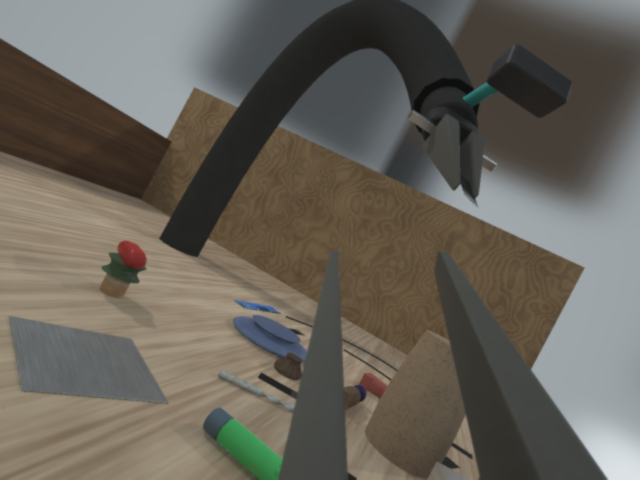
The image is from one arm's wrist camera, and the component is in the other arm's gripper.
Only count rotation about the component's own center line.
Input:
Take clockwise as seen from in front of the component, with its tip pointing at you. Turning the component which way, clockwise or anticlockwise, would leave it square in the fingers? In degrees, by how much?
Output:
Anticlockwise, 12°

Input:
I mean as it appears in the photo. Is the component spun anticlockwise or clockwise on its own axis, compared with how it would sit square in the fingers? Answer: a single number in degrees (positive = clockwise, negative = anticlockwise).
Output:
12

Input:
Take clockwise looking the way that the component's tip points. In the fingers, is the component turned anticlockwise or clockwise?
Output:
Anticlockwise
